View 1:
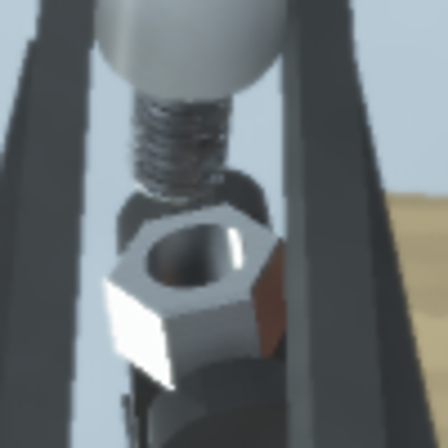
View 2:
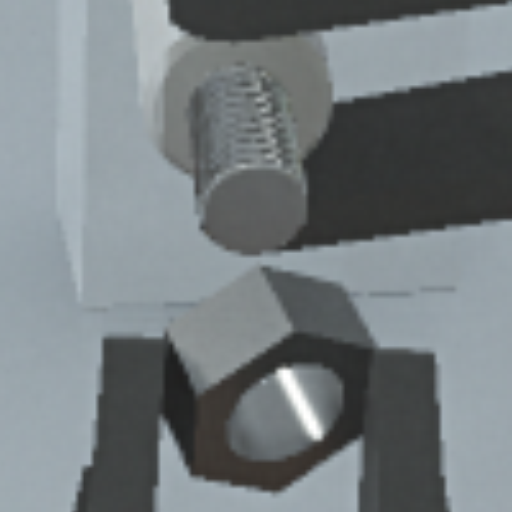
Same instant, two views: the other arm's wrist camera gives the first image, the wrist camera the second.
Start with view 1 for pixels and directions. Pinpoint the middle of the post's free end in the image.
(177, 165)

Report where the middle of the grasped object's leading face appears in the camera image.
(195, 255)

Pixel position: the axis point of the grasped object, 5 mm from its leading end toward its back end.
(207, 327)

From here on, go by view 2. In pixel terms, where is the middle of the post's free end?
(254, 210)

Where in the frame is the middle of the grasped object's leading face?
(248, 342)

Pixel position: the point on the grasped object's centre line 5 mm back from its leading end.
(285, 412)

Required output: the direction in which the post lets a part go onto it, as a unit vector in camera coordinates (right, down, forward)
[-0.12, -0.34, 0.93]

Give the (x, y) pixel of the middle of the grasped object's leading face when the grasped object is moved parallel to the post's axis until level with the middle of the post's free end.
(234, 240)

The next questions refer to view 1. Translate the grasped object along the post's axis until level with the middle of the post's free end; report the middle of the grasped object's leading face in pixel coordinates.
(205, 148)

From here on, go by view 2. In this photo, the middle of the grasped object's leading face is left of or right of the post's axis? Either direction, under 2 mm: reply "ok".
ok

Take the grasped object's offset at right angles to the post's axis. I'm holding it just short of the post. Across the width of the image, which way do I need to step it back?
To the right.

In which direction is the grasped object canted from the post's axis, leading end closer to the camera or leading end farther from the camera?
Closer

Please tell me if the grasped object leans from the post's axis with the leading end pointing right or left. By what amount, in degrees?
15° left

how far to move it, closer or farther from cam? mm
closer, 1.6 mm

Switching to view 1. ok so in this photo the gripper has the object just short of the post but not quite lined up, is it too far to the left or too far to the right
too far to the right

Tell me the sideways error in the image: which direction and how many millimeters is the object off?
Right, 1.6 mm
